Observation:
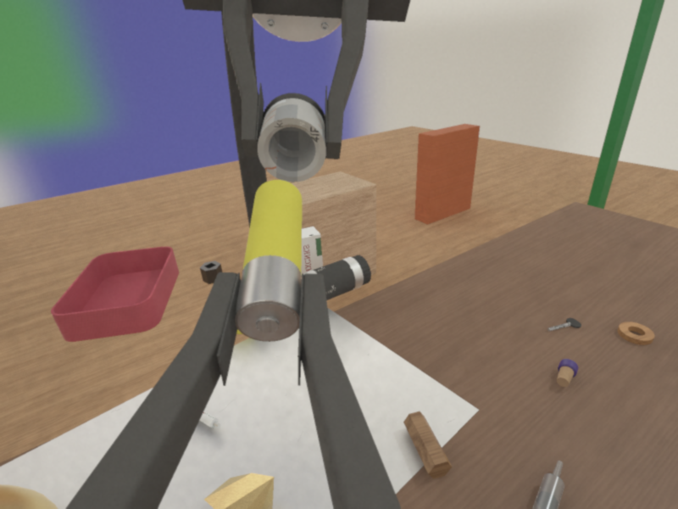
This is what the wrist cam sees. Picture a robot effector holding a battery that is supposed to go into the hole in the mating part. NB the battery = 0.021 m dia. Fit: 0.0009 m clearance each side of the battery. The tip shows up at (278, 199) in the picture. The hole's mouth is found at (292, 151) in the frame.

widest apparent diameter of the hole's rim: 48 px
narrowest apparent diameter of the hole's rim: 44 px
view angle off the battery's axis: 34°
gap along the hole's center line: 24 mm
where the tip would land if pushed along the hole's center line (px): (282, 174)
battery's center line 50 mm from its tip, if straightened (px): (269, 273)

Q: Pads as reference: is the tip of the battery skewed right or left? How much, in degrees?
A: left, 1°

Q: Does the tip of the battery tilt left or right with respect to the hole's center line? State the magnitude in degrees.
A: left, 1°

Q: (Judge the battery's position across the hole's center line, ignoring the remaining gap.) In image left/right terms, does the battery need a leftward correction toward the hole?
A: No

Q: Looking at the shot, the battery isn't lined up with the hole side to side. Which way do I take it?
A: Right

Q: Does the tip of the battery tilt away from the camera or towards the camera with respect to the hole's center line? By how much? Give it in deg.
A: towards, 3°

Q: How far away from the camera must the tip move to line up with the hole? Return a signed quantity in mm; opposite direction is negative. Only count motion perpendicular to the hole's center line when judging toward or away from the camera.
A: -13

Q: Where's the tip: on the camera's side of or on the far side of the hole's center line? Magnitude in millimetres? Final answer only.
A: far side, 13 mm
